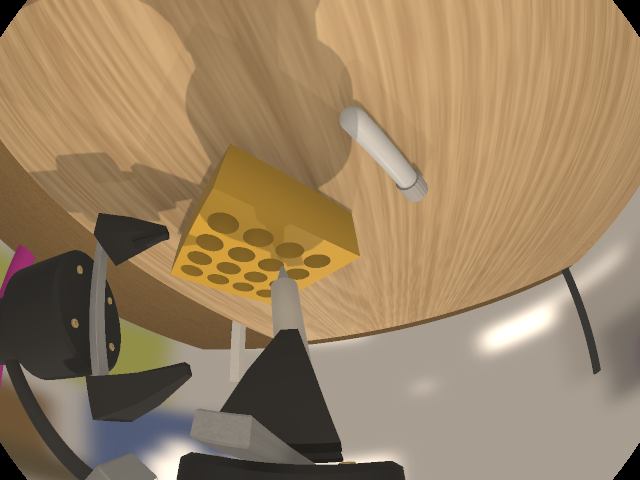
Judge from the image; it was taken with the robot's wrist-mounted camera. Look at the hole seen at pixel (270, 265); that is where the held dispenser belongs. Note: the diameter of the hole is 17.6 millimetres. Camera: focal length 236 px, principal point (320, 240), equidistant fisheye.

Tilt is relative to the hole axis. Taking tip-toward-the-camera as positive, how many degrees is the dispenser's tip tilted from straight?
-19.8 degrees

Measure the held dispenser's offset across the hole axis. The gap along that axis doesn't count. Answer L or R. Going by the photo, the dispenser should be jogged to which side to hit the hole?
L

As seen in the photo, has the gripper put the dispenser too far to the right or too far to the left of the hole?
It has put it too far to the right.

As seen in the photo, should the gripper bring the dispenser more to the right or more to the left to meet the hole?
It should bring it more to the left.

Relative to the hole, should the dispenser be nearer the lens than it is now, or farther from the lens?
Farther

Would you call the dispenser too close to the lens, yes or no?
Yes

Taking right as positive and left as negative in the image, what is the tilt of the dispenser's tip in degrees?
-3.6°

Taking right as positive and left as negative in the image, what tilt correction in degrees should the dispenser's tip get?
3.6°
